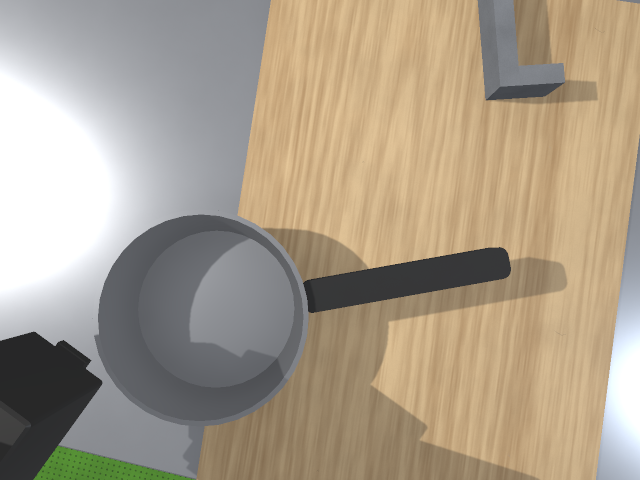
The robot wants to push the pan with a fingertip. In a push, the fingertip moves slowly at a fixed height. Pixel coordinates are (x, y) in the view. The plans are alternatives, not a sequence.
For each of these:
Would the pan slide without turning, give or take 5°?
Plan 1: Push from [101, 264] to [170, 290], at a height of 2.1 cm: Yes.
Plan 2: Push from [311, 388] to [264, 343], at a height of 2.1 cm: Yes.
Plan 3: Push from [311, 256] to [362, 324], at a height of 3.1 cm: No.
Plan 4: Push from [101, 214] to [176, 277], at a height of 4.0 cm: Yes.
